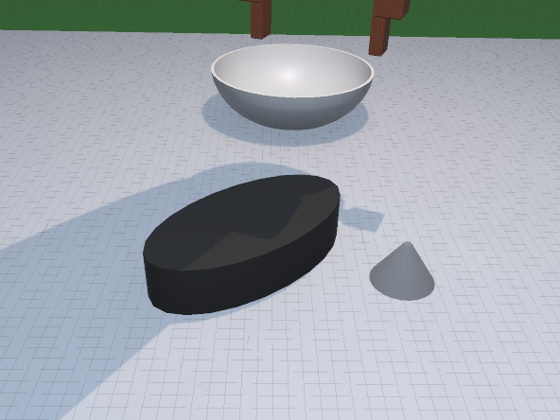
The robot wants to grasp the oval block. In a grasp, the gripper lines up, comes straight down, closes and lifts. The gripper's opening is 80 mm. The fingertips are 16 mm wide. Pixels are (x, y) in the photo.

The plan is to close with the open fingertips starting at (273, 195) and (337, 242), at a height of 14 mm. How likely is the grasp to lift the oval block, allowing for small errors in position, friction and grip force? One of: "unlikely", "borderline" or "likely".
borderline
